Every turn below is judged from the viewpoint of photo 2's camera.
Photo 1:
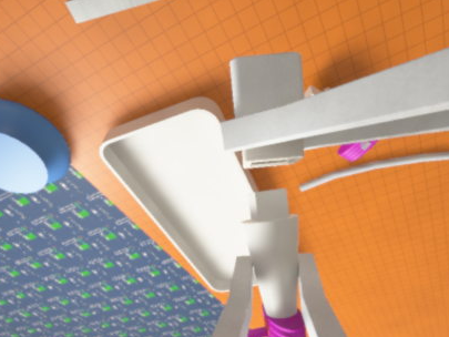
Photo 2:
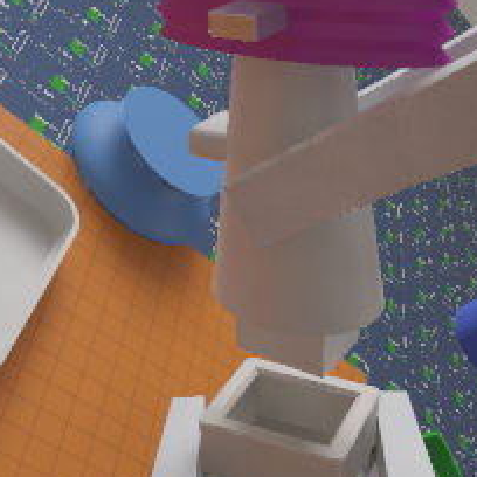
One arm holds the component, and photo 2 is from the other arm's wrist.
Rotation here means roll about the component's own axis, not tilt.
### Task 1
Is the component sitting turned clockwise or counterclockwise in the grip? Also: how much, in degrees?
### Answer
clockwise, 12.9 degrees
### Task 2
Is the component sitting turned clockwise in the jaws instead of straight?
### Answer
yes
